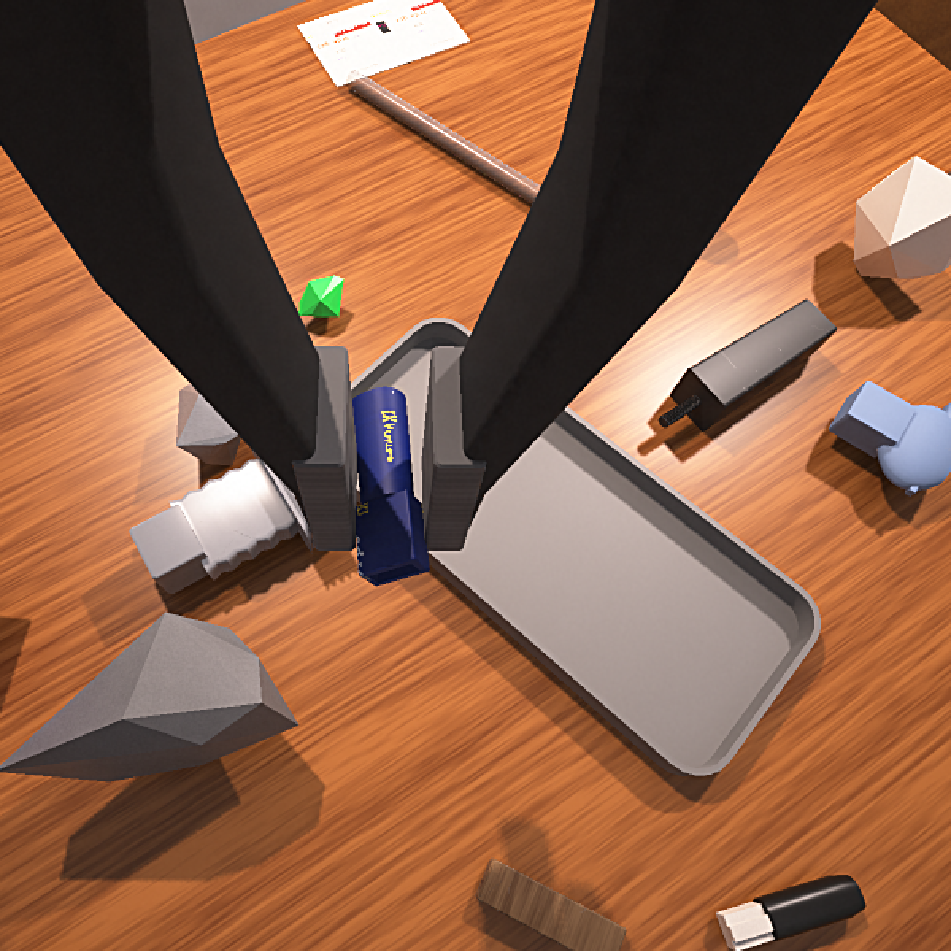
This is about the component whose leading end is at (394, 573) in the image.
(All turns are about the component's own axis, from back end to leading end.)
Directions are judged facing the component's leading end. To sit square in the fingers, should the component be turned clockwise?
Yes
